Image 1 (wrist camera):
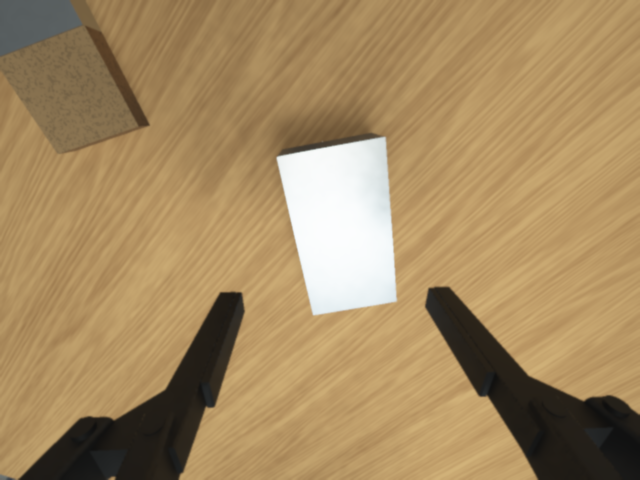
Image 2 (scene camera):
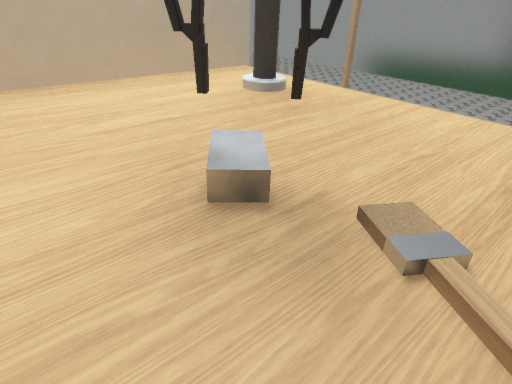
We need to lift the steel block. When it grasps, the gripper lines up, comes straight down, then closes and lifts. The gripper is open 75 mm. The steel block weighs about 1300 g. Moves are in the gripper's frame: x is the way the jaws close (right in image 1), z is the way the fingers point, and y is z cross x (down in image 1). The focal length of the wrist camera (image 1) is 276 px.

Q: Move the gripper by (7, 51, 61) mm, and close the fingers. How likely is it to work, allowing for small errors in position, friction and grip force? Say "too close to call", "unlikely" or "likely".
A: unlikely

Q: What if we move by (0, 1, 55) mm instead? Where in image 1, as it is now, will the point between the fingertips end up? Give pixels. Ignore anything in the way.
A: (327, 243)

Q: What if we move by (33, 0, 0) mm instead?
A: (415, 297)
